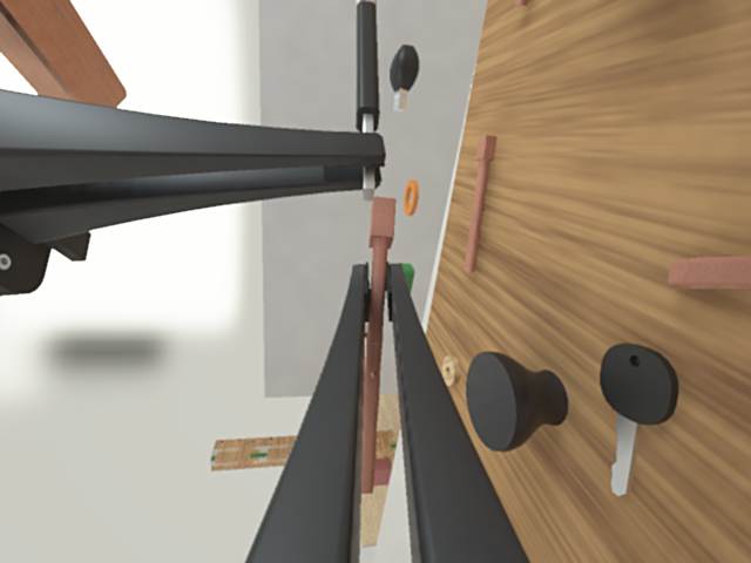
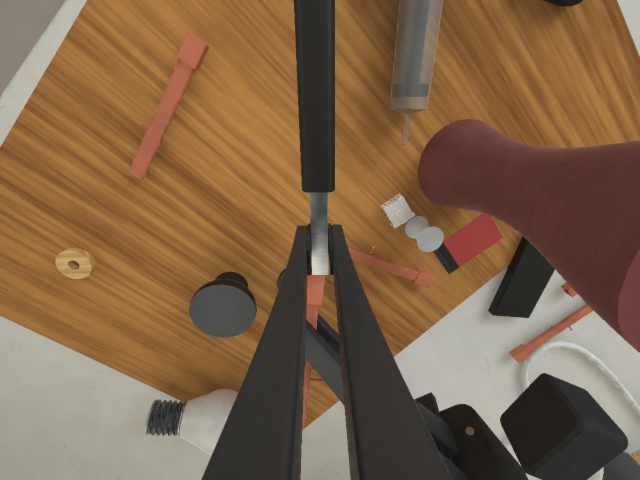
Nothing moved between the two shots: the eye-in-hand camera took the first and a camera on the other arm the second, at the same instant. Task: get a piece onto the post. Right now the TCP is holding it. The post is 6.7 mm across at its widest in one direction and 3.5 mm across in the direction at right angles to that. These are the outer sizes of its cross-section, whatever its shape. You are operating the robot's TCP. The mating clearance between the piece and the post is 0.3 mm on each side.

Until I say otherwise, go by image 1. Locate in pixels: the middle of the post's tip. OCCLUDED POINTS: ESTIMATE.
(368, 194)
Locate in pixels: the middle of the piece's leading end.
(383, 204)
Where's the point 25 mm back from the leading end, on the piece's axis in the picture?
(378, 273)
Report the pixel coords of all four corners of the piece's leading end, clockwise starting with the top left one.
(373, 195), (396, 197), (392, 213), (371, 211)
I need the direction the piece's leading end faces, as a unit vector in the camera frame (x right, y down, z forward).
[0.07, -0.96, 0.28]
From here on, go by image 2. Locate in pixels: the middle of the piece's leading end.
(313, 269)
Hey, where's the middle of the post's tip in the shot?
(320, 272)
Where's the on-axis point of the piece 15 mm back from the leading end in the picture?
(309, 301)
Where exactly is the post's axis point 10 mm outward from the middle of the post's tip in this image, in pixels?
(320, 294)
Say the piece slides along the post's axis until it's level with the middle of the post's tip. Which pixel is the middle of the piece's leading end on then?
(312, 266)
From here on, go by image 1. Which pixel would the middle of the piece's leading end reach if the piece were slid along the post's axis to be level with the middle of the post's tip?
(383, 201)
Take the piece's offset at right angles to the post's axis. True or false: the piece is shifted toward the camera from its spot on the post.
False
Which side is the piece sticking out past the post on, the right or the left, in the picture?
right
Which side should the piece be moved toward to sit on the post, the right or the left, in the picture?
left
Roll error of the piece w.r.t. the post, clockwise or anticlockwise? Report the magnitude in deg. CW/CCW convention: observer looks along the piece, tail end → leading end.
1° anticlockwise
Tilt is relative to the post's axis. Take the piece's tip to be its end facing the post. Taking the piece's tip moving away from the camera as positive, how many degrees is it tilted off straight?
-7°
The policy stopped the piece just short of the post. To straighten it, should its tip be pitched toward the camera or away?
Its tip should be pitched away from the camera.
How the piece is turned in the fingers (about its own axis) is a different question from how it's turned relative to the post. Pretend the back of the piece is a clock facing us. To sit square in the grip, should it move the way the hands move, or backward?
It should move backward, 5°.
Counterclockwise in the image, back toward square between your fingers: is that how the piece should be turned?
Yes
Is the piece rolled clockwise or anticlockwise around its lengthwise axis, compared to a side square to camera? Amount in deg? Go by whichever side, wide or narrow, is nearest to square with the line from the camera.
3° clockwise
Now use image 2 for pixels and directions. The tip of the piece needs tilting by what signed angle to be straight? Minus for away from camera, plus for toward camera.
+4°
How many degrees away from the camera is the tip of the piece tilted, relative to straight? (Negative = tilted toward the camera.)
4°
